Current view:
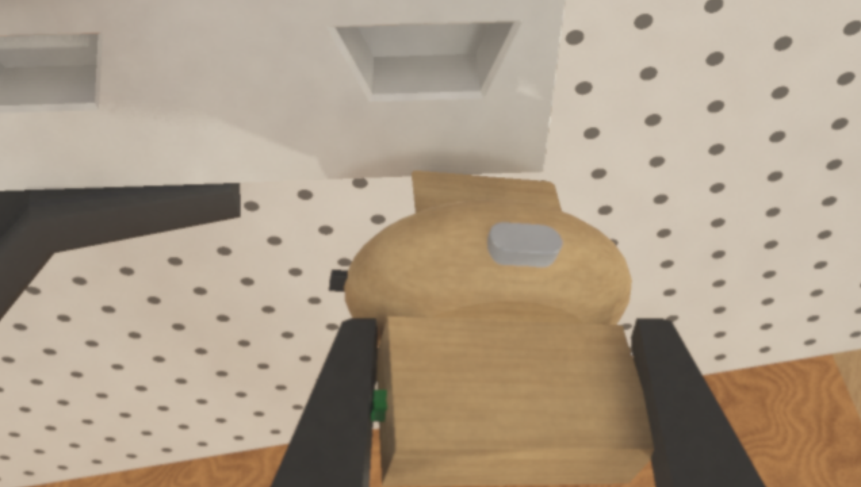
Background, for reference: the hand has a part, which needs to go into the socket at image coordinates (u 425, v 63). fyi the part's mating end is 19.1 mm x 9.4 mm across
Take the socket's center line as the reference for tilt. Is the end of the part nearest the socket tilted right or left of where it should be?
left
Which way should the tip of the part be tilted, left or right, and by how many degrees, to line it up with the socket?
Right, 3 degrees
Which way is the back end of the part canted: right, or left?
It's canted right.
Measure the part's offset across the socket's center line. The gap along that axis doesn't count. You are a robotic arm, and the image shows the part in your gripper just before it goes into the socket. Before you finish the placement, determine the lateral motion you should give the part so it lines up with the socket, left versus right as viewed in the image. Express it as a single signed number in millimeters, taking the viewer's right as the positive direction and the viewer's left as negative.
-4.7 mm
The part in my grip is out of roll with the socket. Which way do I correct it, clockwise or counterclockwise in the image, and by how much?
Counterclockwise, by 13°.
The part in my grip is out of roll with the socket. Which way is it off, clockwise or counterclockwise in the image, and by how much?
Clockwise, by 13°.
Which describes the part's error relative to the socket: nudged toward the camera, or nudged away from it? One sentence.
It's nudged away from the camera.
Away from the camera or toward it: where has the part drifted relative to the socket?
Away from it
